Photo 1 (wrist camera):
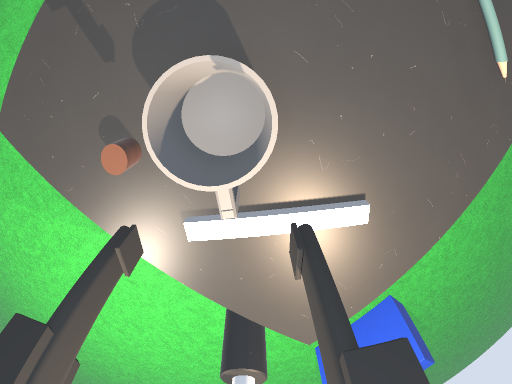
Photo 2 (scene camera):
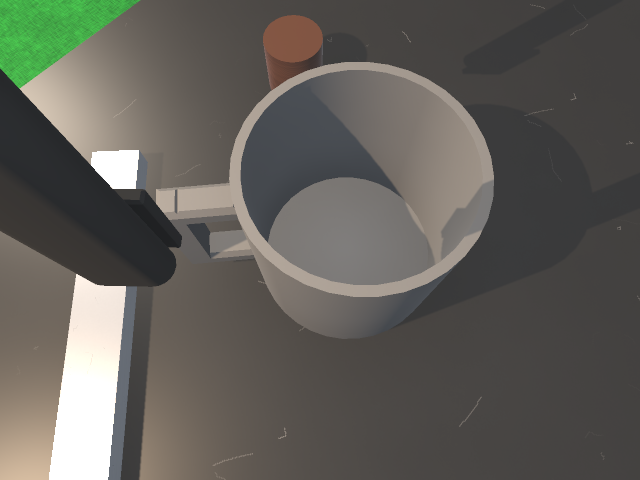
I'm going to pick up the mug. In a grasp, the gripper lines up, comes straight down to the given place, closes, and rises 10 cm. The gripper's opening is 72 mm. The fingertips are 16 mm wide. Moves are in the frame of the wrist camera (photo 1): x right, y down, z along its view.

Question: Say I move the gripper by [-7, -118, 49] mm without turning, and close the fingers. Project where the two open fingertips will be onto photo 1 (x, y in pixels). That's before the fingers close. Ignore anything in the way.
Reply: [170, 64] and [267, 57]

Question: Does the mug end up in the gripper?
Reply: No.

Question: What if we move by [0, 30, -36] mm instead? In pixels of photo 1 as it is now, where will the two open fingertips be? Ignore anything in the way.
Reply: [110, 328] and [300, 339]

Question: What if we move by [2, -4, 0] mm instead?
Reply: [143, 230] and [294, 228]

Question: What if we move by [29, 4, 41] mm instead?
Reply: [211, 234] and [325, 231]

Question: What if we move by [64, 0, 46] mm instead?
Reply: [267, 227] and [370, 222]

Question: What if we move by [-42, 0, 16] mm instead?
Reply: [93, 229] and [204, 232]

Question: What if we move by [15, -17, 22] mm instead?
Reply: [180, 202] and [311, 198]

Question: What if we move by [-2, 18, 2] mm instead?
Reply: [141, 272] and [284, 274]

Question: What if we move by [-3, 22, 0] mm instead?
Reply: [138, 280] and [282, 283]
